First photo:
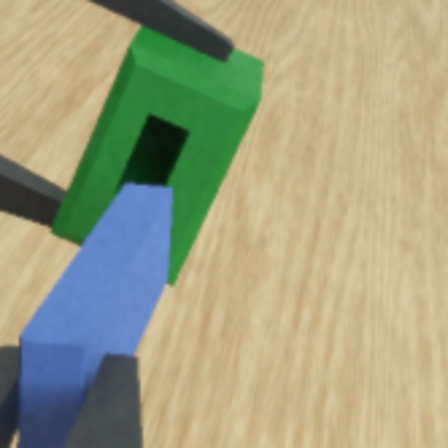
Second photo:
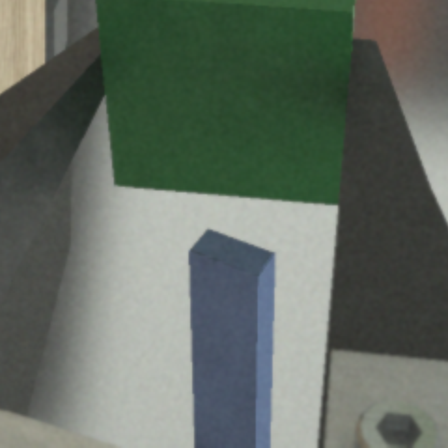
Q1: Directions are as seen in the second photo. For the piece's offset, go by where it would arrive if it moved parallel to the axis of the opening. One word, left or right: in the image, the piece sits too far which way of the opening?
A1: left
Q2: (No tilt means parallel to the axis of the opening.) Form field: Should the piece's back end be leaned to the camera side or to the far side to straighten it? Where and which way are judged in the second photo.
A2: The back end should be leaned 4° to the far side.
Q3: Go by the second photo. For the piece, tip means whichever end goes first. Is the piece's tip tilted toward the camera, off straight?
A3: No.
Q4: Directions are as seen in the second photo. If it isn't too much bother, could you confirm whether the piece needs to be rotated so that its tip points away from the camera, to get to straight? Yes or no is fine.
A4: No
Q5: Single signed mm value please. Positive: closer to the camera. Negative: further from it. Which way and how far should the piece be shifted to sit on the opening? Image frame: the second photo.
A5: 3.7
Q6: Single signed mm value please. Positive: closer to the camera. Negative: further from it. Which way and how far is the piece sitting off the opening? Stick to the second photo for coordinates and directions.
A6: -3.7
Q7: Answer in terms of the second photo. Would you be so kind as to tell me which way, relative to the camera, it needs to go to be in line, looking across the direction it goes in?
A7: Toward the camera
